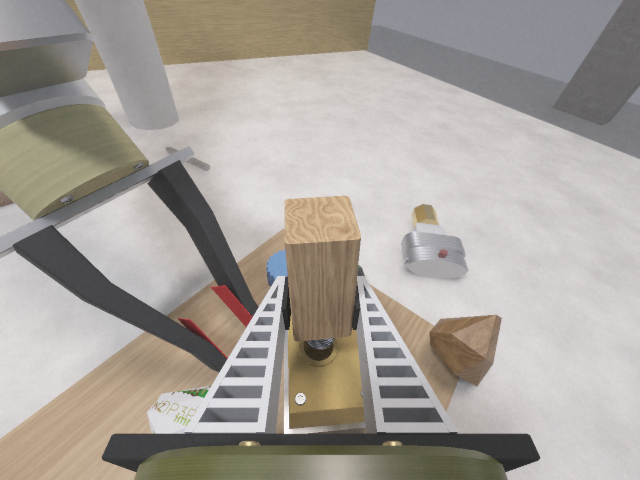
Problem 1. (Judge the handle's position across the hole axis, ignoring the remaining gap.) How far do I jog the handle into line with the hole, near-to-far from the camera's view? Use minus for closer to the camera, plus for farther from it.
-2 mm
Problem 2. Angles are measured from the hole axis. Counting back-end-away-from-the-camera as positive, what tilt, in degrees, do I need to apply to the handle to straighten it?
-2 degrees
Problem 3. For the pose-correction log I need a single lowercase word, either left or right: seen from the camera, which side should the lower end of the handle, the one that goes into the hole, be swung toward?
left
